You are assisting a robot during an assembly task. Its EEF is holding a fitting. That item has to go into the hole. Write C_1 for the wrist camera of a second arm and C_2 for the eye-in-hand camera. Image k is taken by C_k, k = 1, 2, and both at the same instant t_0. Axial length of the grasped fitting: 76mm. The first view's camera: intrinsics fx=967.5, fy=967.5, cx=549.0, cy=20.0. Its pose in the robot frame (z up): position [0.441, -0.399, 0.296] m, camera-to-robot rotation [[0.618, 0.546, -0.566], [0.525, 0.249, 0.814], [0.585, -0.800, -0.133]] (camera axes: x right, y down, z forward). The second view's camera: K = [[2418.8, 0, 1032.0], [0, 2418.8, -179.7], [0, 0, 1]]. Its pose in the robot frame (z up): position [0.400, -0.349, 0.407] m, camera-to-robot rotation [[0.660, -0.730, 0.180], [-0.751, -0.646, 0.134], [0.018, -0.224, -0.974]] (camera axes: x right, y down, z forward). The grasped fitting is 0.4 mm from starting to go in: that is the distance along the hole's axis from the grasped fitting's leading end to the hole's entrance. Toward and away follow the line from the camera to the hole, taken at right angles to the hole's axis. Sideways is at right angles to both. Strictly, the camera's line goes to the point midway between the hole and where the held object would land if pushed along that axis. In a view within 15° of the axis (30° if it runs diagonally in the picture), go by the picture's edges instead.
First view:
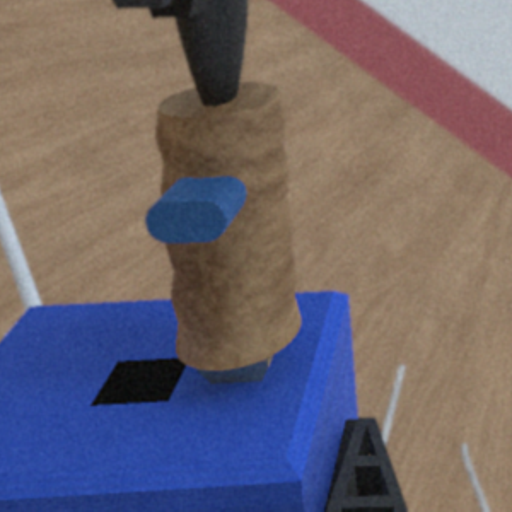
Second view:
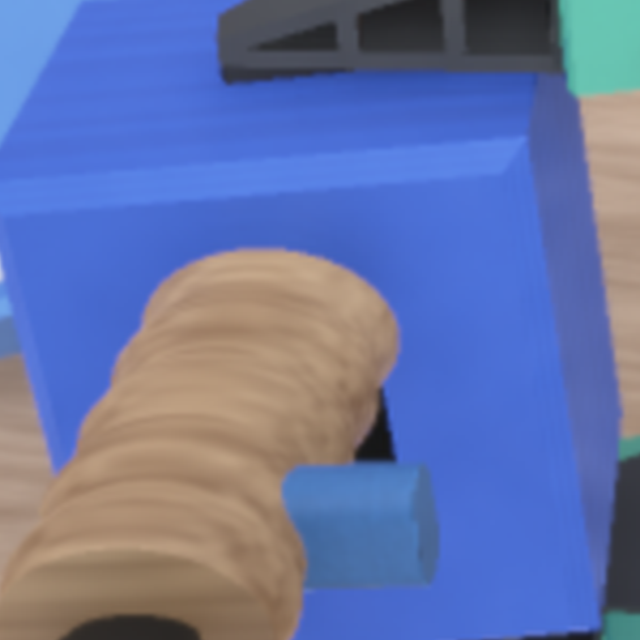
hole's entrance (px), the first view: [142, 380]
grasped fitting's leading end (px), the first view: [243, 369]
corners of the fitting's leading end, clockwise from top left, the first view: [225, 358], [273, 355], [261, 381], [211, 383]
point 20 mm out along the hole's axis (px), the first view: [122, 239]
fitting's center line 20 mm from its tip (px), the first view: [230, 224]
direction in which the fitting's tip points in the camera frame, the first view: [0.02, 0.98, 0.17]
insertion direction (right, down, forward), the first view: [0.02, 0.97, 0.25]
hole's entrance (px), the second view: [327, 424]
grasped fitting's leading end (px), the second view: [290, 293]
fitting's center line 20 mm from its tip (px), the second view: [212, 465]
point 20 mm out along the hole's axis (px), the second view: [278, 603]
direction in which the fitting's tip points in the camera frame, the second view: [-0.01, -0.41, 0.91]
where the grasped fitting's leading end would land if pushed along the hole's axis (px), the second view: [291, 290]
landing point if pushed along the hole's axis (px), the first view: [243, 371]
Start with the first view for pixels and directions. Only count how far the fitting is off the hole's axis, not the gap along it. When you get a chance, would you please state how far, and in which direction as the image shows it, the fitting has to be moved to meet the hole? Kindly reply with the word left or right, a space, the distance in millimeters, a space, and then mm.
left 12.2 mm
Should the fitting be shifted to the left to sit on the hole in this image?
Yes
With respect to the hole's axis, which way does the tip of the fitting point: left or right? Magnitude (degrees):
1° left
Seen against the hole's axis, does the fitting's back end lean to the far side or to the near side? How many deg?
4° to the far side
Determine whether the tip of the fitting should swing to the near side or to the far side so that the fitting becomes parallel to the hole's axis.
far side
